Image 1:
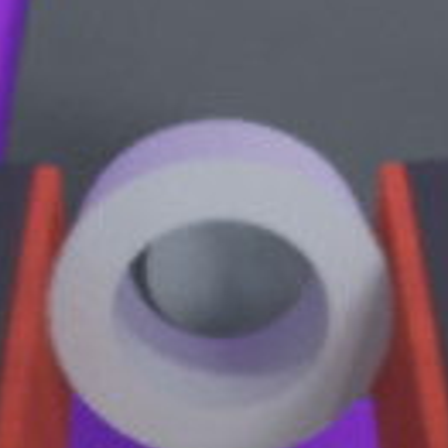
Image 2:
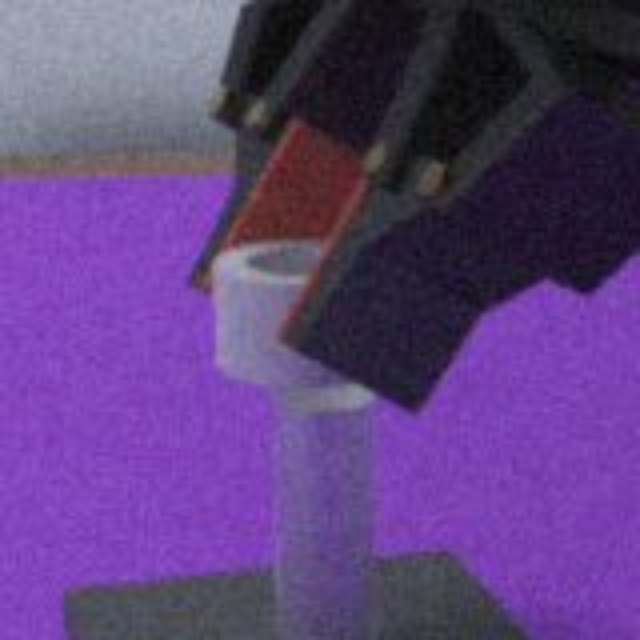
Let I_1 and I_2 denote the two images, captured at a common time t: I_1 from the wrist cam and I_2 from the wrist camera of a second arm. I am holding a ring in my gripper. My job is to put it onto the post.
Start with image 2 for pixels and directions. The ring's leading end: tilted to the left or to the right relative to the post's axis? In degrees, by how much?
0°
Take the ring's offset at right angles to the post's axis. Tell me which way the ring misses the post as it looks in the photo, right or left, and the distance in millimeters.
Left, 2.8 millimeters
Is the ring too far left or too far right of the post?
left
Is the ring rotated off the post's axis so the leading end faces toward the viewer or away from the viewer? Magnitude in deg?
0°
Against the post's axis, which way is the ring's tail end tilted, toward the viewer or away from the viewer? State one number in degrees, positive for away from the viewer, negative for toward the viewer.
0
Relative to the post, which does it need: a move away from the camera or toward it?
away
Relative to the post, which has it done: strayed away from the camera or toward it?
toward
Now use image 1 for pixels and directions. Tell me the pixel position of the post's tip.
(225, 270)
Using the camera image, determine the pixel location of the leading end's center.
(220, 256)
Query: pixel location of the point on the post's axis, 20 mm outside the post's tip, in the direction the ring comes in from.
(228, 352)
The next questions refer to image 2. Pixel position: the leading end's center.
(304, 361)
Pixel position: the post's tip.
(323, 394)
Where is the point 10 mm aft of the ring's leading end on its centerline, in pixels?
(303, 295)
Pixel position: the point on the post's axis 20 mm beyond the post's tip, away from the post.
(322, 262)
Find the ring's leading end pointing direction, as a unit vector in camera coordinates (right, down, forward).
[0.04, 0.97, 0.24]
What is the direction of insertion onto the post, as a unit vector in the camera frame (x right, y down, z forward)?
[0.04, 0.97, 0.24]
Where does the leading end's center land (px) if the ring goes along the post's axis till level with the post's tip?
(304, 398)
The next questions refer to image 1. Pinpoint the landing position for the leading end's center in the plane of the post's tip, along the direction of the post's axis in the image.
(220, 238)
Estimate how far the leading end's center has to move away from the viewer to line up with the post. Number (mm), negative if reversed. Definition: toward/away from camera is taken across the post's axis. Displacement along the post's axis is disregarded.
3.3
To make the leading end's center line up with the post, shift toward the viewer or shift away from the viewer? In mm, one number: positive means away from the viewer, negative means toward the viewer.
3.3
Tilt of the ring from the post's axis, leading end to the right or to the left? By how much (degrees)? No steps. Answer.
0°
